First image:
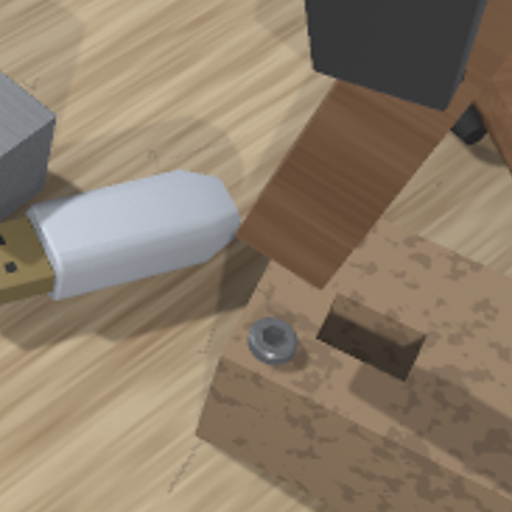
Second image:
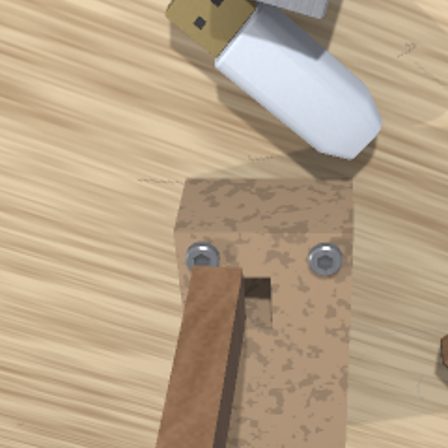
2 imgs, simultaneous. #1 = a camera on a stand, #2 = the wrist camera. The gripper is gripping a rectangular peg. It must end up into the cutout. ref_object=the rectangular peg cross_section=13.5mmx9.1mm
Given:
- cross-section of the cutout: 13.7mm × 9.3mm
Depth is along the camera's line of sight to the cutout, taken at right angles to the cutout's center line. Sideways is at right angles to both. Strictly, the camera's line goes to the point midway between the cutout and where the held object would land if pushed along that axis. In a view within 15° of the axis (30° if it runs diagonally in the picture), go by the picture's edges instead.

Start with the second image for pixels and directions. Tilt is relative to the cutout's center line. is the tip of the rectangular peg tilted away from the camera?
no
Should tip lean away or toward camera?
away
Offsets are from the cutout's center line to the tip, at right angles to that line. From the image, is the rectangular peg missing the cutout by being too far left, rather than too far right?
Yes
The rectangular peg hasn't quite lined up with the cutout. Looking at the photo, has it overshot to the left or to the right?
It has overshot to the left.
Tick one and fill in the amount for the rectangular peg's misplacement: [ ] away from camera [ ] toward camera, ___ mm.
Toward camera, 14.1 mm
